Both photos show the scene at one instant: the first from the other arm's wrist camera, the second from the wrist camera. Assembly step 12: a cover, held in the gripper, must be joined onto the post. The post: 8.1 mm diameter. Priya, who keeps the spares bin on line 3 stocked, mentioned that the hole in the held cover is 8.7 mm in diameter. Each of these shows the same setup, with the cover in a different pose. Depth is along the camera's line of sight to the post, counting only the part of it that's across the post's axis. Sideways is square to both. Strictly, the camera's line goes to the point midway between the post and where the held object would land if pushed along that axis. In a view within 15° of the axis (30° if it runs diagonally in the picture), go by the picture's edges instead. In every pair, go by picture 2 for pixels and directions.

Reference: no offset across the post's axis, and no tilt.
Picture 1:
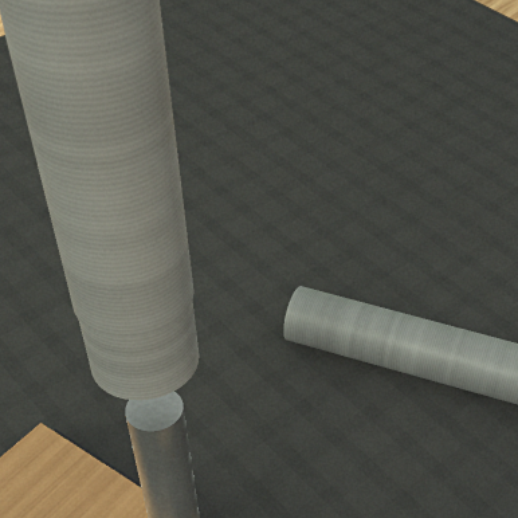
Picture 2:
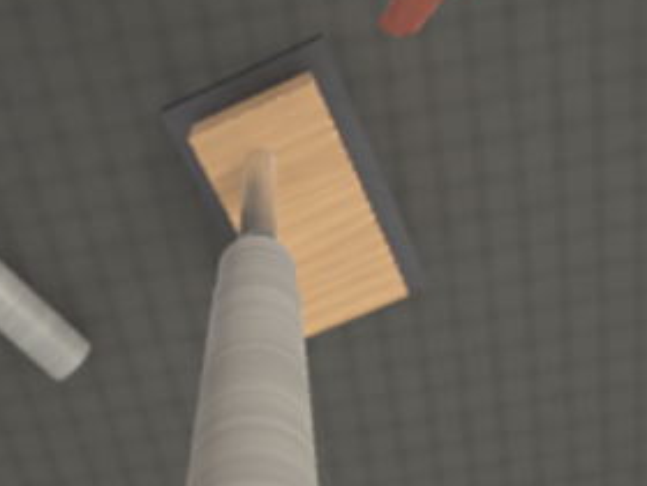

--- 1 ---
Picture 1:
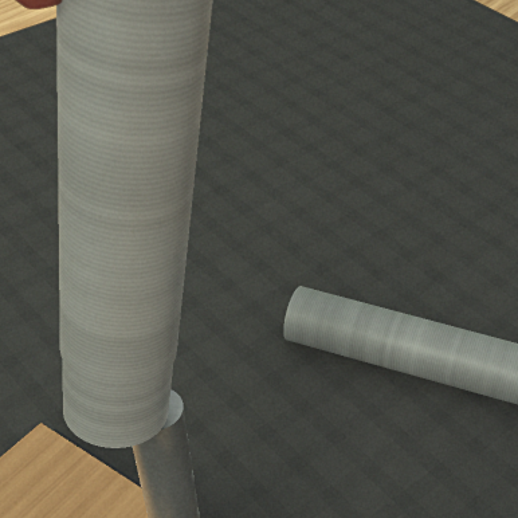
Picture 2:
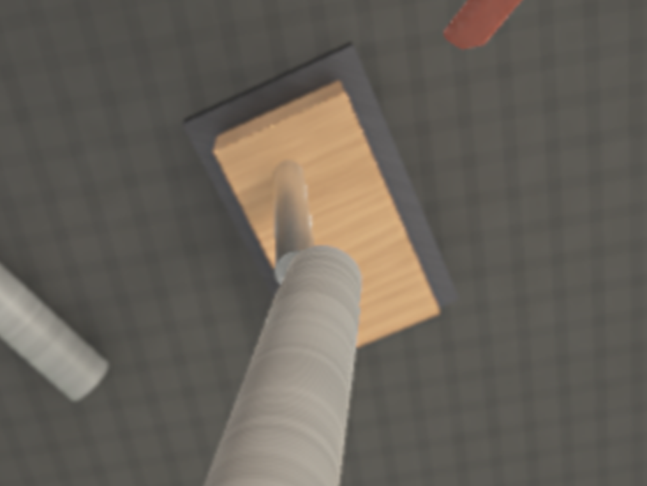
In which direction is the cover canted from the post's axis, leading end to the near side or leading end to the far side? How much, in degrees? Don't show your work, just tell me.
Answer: far side, 3 deg
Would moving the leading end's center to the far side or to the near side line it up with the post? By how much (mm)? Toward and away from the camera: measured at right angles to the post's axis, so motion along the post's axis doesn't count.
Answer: near side, 1.9 mm
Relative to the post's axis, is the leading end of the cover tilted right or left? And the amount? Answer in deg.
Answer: right, 10 deg
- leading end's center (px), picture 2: (323, 280)
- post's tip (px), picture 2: (296, 271)

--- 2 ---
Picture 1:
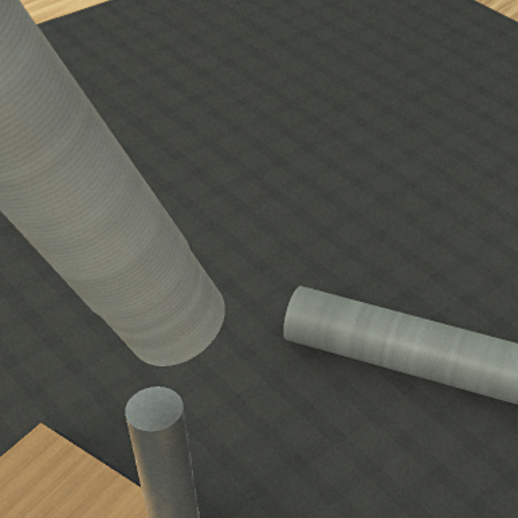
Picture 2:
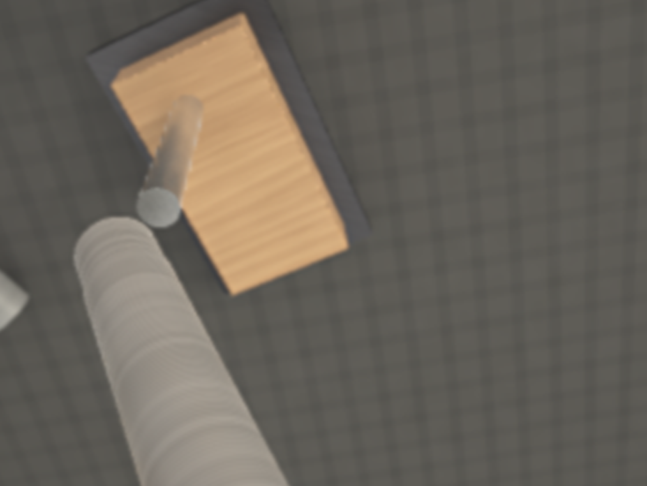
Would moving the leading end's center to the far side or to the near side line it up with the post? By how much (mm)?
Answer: near side, 5.4 mm
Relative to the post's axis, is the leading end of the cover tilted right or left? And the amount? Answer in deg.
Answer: left, 20 deg
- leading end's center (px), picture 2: (115, 253)
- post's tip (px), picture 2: (158, 207)

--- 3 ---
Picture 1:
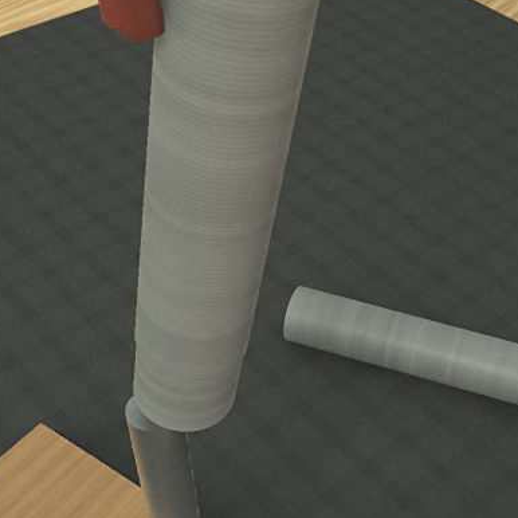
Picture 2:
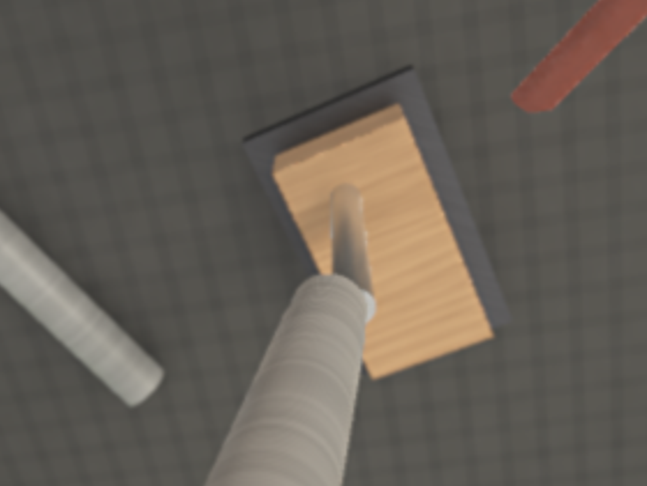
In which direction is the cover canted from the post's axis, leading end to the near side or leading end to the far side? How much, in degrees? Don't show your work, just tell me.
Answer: far side, 9 deg
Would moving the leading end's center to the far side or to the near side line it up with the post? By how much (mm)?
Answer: far side, 0.6 mm
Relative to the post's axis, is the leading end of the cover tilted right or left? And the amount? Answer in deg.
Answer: right, 7 deg
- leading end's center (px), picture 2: (329, 309)
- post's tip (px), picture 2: (354, 307)
